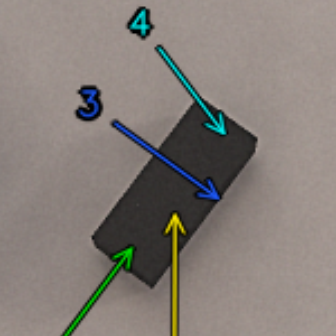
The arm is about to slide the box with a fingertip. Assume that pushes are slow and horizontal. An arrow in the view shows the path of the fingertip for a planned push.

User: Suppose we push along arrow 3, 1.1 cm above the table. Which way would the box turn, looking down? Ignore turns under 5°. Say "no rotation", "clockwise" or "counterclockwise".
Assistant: clockwise

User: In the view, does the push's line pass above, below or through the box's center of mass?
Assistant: Above it

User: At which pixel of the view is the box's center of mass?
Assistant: [175, 193]

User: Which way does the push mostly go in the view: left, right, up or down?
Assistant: right

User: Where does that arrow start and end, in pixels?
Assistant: From [114, 123] to [217, 197]
